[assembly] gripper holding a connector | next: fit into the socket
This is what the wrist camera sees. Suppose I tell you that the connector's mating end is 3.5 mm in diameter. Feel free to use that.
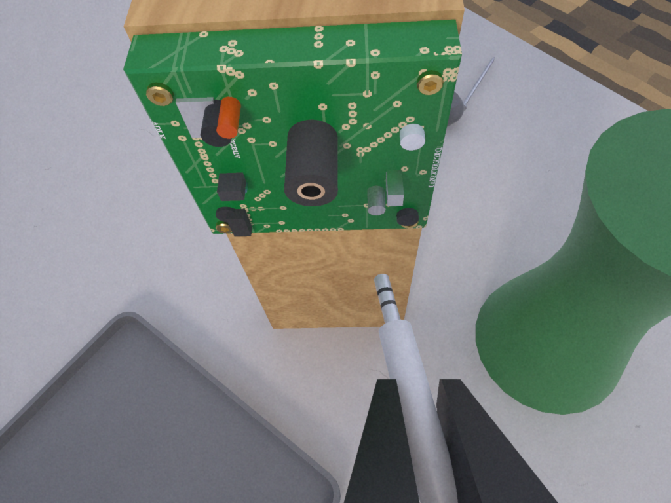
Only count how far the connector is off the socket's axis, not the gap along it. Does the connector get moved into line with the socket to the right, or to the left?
left
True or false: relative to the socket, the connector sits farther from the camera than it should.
True
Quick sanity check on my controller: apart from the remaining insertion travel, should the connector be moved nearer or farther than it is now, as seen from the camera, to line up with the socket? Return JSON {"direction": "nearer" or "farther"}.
{"direction": "nearer"}
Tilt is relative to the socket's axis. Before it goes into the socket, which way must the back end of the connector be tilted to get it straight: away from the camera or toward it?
The back end must be tilted 11° away from the camera.
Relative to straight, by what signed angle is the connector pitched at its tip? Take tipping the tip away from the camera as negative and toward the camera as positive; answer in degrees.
-11°
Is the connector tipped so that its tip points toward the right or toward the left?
Its tip points toward the left.
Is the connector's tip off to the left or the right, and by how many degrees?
The left, 9°
